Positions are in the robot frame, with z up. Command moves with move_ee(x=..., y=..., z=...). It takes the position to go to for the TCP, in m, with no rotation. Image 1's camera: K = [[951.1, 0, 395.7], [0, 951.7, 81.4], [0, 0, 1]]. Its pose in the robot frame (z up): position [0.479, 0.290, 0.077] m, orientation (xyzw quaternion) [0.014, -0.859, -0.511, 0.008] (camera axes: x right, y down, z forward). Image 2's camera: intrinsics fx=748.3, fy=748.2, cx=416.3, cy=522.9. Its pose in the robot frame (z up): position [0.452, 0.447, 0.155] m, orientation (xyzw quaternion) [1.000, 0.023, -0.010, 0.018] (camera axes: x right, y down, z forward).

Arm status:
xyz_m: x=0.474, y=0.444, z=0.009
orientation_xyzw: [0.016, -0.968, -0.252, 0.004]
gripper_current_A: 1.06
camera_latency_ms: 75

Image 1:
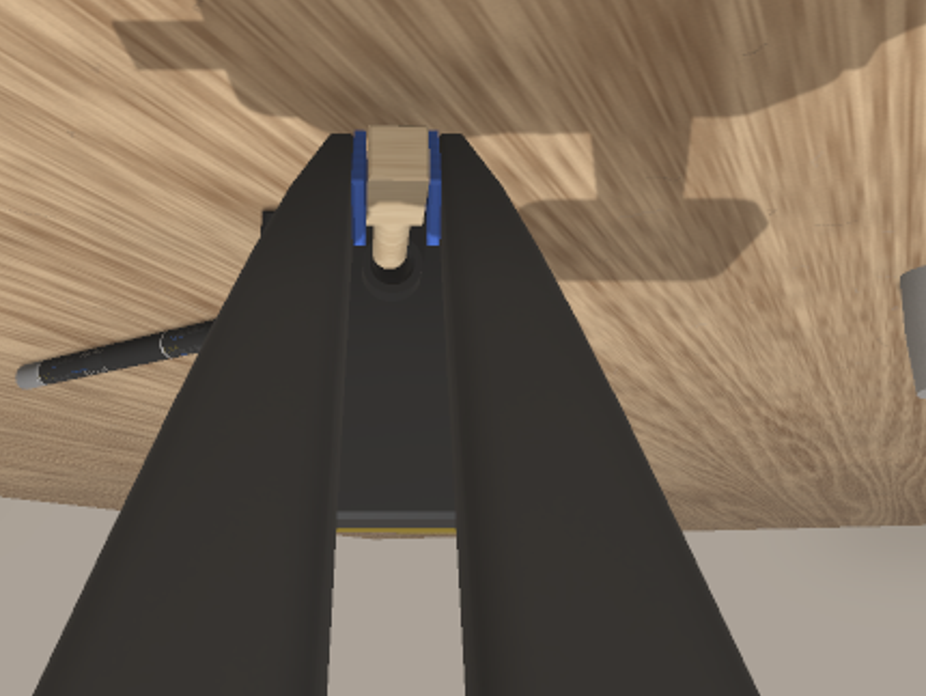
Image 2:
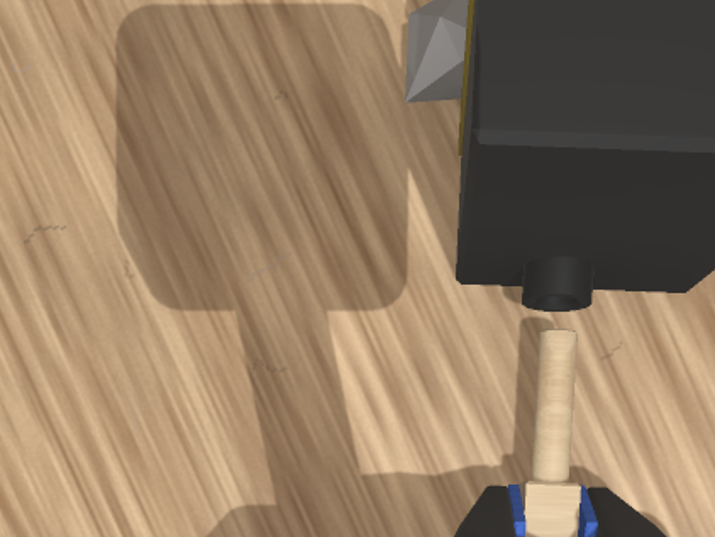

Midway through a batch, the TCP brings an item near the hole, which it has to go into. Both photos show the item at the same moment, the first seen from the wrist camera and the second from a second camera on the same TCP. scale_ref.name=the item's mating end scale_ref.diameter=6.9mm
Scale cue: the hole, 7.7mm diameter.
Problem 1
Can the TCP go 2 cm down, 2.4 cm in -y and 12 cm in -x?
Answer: move_ee(x=0.354, y=0.420, z=-0.011)
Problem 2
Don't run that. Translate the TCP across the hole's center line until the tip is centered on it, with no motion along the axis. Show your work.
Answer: Now at x=0.474, y=0.444, z=0.009
Move by x=-0.001, y=0.000, z=0.001
x: 0.474 - 0.001 = 0.473
y: 0.444 + 0.000 = 0.444
z: 0.009 + 0.001 = 0.010
Answer: move_ee(x=0.473, y=0.444, z=0.010)
